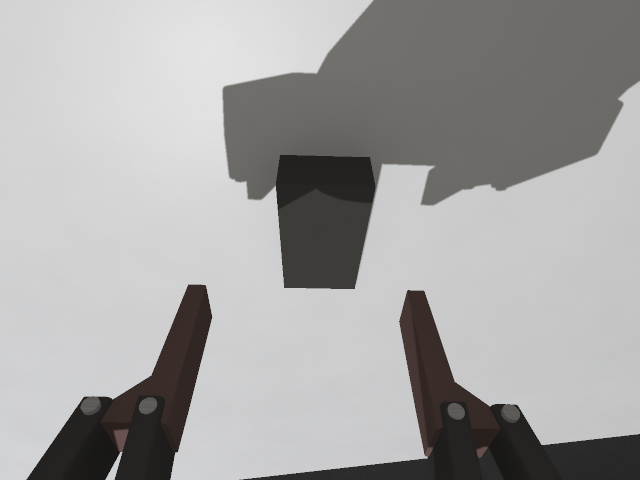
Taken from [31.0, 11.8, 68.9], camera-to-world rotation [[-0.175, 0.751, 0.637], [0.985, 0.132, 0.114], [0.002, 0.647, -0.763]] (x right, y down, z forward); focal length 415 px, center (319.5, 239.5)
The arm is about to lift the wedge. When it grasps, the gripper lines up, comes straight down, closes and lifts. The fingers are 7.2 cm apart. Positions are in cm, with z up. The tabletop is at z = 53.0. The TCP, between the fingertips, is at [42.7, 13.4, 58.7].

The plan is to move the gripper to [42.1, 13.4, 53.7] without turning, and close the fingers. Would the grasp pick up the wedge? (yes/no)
yes

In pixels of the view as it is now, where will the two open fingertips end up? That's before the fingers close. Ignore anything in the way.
[232, 209] and [390, 214]
